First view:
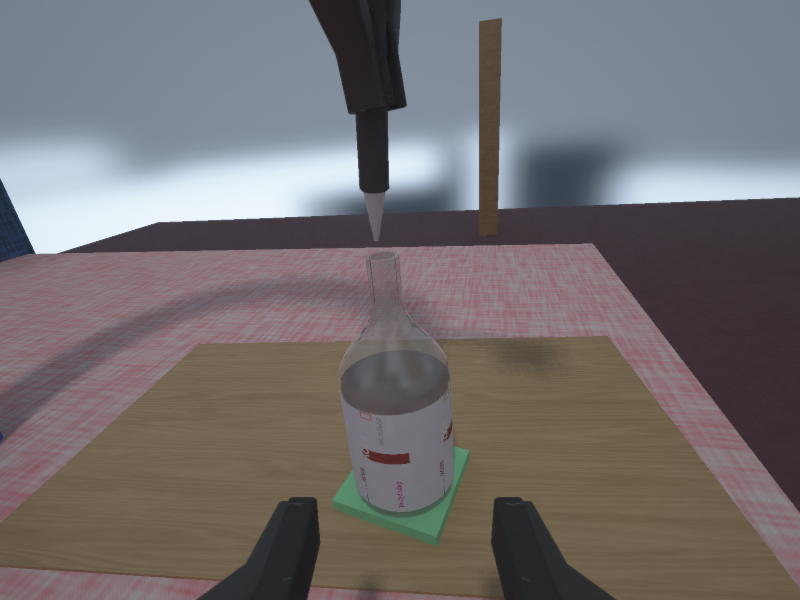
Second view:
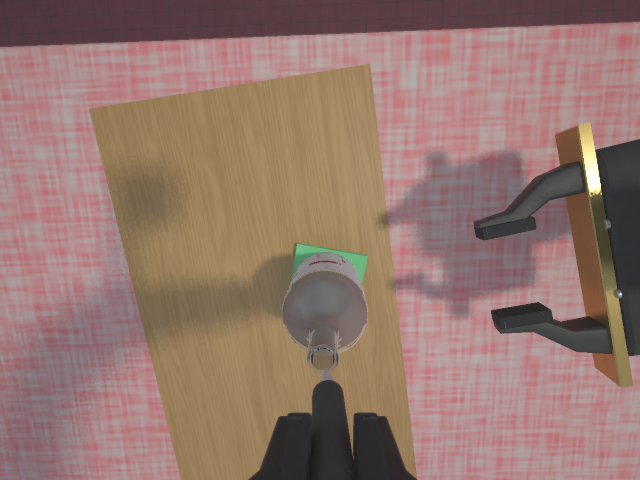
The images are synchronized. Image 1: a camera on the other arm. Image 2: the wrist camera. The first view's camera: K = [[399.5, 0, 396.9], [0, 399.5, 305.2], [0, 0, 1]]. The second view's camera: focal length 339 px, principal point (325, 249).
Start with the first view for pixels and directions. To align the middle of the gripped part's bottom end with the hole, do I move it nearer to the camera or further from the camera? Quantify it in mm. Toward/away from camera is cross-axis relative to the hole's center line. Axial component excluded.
Further, 1.2 mm

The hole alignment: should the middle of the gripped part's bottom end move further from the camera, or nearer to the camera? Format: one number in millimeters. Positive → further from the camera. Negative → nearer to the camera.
+1.2

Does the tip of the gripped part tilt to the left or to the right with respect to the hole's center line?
Left

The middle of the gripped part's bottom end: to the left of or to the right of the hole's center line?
Left

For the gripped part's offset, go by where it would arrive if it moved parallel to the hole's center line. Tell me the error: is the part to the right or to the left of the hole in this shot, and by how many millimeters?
To the left, 1.7 millimeters

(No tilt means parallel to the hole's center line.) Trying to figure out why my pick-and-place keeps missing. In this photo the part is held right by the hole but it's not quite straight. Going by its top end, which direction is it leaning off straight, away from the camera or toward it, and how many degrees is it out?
Toward the camera, 4°

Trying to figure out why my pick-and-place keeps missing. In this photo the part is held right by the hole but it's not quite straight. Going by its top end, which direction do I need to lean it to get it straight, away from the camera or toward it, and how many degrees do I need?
Away from the camera, 4°

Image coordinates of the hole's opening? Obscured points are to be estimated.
(382, 255)

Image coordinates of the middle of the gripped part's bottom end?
(376, 241)

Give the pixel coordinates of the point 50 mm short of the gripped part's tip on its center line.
(371, 99)

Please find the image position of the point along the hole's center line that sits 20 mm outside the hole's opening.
(377, 206)

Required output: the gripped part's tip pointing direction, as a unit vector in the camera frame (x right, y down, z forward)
[0.01, 0.89, 0.46]

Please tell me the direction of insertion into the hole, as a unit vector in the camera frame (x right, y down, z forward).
[0.08, 0.91, 0.41]

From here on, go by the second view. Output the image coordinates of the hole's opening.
(322, 359)

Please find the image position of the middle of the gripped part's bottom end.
(326, 369)

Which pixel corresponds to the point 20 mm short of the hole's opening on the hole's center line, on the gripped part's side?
(321, 384)

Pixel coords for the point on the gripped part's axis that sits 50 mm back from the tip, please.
(331, 450)

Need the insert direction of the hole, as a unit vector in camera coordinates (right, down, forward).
[0.01, -0.17, 0.98]

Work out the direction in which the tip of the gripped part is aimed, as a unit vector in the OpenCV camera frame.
[-0.02, -0.09, 1.00]

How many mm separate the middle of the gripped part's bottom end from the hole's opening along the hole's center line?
6.7 mm

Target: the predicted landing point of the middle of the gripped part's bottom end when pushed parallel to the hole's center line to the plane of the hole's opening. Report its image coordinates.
(326, 361)

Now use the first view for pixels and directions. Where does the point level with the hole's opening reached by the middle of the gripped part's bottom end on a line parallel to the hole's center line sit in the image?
(378, 257)

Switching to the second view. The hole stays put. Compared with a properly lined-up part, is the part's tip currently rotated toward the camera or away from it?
The tip is rotated 5° away from the camera.

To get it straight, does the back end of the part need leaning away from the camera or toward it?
Away from the camera

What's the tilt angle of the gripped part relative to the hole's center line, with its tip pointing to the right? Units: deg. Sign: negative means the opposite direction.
-2

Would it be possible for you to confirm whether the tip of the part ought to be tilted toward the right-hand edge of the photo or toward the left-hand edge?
It ought to be tilted toward the right-hand edge.
